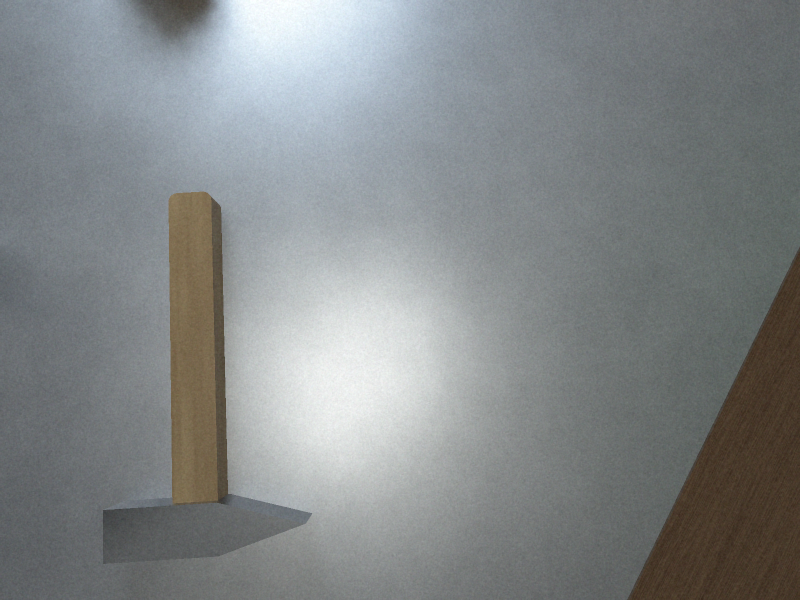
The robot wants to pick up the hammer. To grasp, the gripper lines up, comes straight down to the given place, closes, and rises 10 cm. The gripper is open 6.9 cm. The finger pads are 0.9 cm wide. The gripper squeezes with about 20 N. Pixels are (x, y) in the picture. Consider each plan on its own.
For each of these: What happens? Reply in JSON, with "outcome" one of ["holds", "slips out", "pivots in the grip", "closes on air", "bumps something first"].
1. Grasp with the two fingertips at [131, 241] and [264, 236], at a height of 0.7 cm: {"outcome": "pivots in the grip"}
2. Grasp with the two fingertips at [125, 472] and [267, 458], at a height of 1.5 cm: {"outcome": "holds"}
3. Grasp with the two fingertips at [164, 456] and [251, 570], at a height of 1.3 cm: {"outcome": "holds"}
